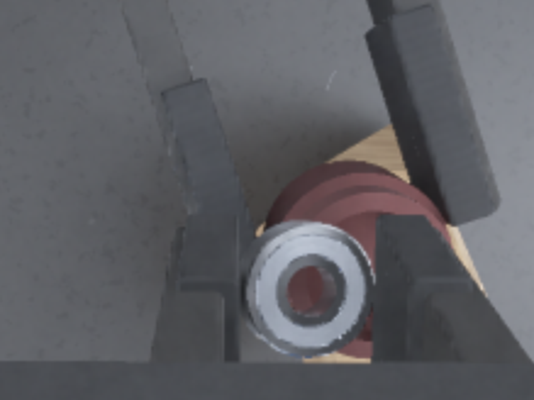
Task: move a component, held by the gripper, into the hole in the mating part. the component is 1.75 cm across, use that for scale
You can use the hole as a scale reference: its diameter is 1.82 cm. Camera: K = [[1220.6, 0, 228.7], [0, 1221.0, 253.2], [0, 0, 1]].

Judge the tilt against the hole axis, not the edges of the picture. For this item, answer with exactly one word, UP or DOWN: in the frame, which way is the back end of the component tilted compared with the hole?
UP
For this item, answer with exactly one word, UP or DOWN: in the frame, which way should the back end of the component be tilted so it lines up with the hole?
DOWN
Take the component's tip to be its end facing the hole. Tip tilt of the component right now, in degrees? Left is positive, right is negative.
+9°
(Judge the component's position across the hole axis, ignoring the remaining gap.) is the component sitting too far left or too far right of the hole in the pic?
too far left
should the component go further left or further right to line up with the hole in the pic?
further right
